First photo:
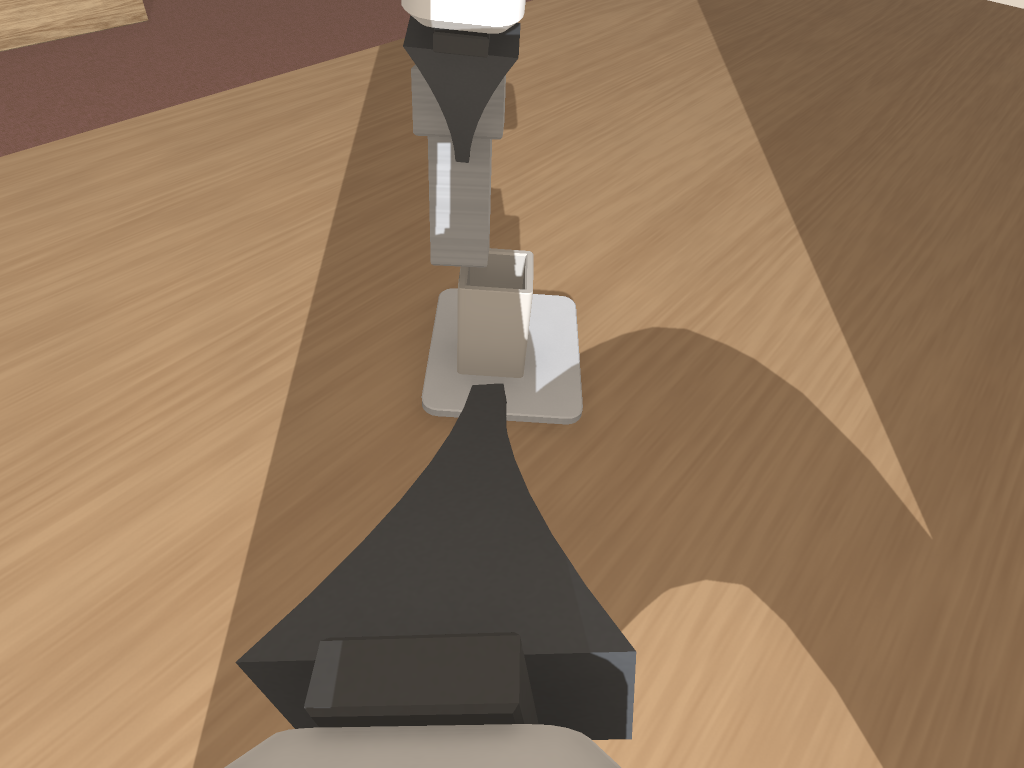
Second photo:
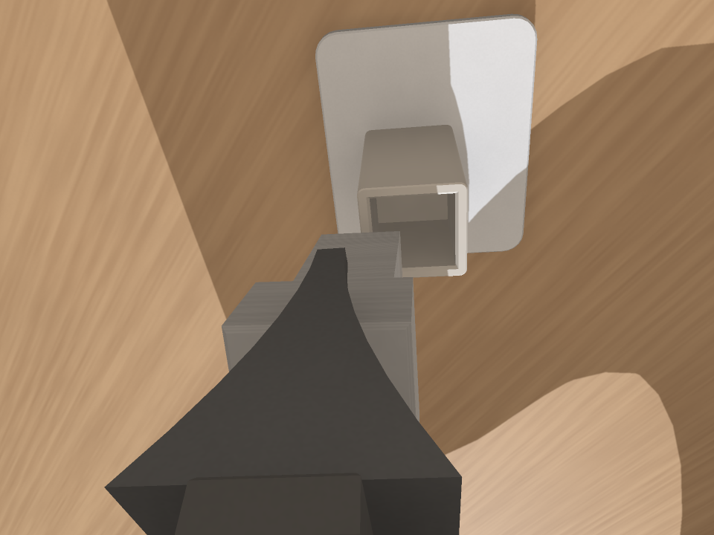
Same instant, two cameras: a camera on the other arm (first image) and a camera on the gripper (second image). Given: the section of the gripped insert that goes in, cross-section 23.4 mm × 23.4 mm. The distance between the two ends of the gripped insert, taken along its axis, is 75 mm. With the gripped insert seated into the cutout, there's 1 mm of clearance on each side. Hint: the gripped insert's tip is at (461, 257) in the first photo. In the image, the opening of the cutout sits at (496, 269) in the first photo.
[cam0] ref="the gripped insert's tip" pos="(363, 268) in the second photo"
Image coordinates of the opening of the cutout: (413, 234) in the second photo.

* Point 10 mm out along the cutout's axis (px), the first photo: (498, 250)
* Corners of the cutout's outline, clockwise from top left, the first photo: (470, 250), (525, 254), (524, 288), (466, 284)
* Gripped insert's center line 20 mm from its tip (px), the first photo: (461, 211)
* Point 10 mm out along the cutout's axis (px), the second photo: (414, 251)
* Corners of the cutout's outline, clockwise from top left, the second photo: (369, 199), (455, 194), (455, 266), (375, 270)
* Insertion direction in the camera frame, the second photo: [0.06, -0.53, 0.85]
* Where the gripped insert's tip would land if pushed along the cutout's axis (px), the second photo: (364, 253)
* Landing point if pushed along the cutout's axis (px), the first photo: (460, 274)
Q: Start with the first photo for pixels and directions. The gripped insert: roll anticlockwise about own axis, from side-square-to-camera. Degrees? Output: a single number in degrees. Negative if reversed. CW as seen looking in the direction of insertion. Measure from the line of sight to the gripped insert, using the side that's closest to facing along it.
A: -4.4
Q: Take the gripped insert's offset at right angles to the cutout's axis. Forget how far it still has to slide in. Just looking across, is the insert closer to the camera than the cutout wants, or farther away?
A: closer
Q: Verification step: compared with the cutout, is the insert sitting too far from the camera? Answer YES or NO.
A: NO
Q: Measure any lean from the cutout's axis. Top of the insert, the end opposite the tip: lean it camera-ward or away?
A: Camera-ward
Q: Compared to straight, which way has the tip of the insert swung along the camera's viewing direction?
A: Toward the camera
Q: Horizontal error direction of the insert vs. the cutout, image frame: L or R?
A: L
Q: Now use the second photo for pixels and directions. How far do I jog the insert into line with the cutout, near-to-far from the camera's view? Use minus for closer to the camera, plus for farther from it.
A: -7.2 mm
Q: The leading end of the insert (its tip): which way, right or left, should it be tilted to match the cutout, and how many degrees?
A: Left, 2.7°
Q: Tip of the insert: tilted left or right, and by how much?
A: Right by 2.7°
